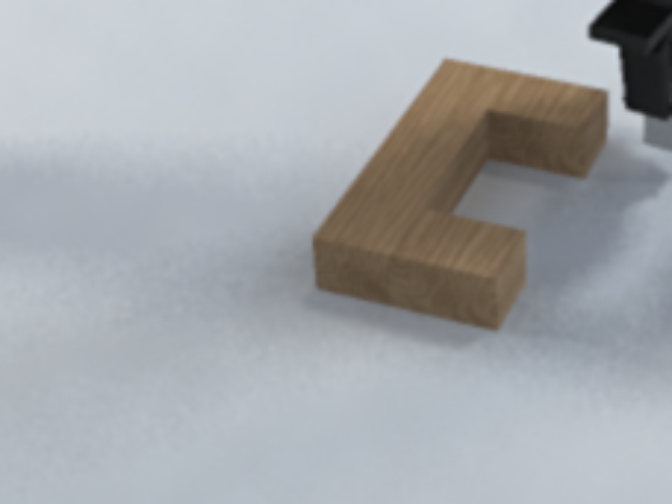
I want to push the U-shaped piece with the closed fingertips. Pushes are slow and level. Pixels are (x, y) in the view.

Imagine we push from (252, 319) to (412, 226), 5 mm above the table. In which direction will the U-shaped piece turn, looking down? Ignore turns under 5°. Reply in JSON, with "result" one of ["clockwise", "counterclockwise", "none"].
{"result": "none"}
